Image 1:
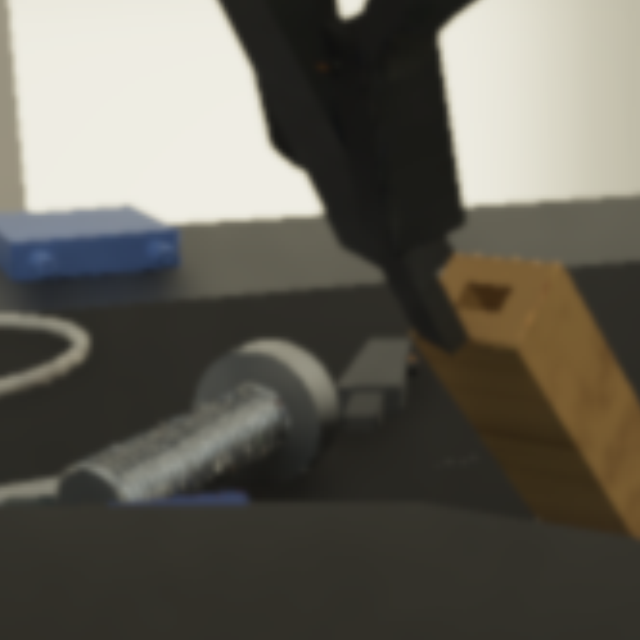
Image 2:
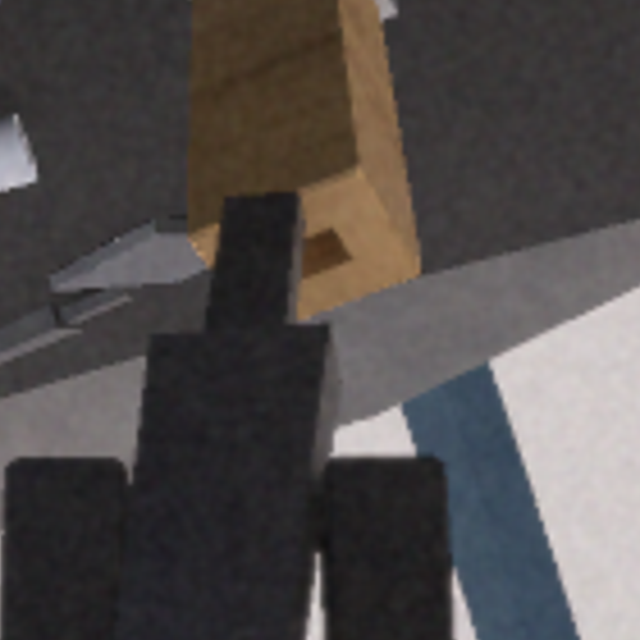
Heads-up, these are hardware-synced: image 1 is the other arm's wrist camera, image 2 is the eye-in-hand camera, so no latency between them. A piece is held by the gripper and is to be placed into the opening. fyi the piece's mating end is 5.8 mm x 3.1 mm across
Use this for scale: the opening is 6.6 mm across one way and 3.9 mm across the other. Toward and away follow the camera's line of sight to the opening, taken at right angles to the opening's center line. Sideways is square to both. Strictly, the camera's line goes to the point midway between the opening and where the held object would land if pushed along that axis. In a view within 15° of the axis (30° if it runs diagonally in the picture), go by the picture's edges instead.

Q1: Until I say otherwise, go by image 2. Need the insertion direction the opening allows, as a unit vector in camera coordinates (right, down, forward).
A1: [0.00, -0.80, 0.60]
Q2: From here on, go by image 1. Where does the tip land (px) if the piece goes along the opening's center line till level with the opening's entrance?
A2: (452, 350)
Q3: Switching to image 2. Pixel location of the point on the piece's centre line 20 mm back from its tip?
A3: (240, 402)
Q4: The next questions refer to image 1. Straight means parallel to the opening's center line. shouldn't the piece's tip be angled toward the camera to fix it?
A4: yes
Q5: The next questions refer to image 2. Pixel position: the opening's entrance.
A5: (306, 258)
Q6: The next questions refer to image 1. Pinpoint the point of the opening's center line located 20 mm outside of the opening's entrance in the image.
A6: (411, 181)
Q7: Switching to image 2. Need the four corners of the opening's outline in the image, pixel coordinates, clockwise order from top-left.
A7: (258, 256), (333, 226), (353, 260), (280, 288)
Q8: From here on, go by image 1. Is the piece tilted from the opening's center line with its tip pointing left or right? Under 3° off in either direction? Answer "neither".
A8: Left
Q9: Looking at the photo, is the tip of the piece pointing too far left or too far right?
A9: It's pointing too far left.
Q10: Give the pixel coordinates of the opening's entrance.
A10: (483, 297)
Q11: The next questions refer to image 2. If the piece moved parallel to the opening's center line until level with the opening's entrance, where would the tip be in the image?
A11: (264, 188)
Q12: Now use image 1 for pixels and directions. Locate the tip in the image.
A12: (443, 337)
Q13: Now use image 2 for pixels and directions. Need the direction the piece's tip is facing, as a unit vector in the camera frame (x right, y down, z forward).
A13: [0.11, -0.82, 0.56]
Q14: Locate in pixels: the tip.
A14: (265, 207)
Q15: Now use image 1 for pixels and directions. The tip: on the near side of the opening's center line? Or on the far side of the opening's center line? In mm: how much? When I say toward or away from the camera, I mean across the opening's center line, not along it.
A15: 4.8 mm to the near side
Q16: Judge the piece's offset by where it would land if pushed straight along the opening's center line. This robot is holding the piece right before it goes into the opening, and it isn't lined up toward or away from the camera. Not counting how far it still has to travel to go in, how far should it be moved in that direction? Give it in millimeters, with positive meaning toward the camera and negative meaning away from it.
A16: -4.8 mm
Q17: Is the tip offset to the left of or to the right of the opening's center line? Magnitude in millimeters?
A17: 6.3 mm left
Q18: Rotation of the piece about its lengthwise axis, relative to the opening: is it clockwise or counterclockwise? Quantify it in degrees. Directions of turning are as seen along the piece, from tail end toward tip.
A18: 17° clockwise
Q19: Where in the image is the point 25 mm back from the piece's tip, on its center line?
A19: (367, 193)
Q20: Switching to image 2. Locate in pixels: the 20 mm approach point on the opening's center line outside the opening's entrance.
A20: (318, 439)
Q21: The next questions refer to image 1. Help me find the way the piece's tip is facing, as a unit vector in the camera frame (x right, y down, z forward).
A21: [0.32, 0.55, 0.77]
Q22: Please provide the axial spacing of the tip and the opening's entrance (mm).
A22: 2.5
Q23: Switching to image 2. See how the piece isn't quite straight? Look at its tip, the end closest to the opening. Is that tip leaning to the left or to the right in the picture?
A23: Right
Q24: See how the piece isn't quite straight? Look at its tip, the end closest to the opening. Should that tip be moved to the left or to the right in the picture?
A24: Left
